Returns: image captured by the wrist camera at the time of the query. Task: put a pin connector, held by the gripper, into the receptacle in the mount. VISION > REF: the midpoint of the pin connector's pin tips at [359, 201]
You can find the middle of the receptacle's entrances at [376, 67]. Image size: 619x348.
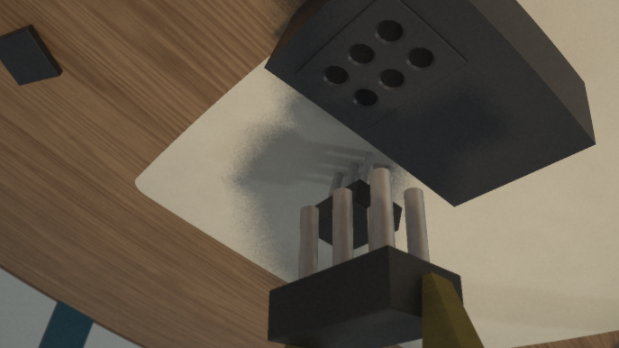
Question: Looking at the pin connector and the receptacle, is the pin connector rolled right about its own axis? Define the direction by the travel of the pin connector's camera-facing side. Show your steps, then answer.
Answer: Across its leading end, its midline runs from [322, 219] to [402, 180]
Matched to the receptacle, that would run from [327, 221] to [398, 178]
So it's rolled about 7° right
So: yes

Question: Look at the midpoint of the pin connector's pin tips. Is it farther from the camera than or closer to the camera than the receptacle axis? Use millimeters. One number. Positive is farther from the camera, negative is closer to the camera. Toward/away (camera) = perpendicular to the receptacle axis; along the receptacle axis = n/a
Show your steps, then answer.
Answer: Leading end at [359, 201], receptacle at [376, 67]
Gap along the axis ≈ 42.1 mm
Pushed straight in, it lands at [387, 90]
Its miss has a component of 19.1 px farther from the camera
Scale that way ≈ 2.54 px/mm
Offset = 19.1 / 2.54 = 7.5 mm
So: 7.5

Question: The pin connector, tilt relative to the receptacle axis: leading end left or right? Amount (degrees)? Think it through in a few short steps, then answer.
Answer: Leading end at [359, 201]
30 mm back along its center line: [363, 320]
If it were straight, that would be at [333, 313]
The difference has a component of 31.5 px right
At about 4.57 px/mm, that's 31.5 / 4.57 = 6.9 mm
Its back end leans asin(6.9 / 30) = 13° that way, so its leading end points left
So: 13° left

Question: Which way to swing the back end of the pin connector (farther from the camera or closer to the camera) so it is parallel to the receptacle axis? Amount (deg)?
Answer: 4° closer

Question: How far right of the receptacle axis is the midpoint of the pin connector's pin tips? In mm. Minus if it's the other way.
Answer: 4.6

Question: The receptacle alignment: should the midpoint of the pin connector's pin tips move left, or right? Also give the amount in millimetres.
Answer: 4.6 mm left
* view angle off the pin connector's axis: 61°
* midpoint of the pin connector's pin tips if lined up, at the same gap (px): [345, 178]
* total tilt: 14°
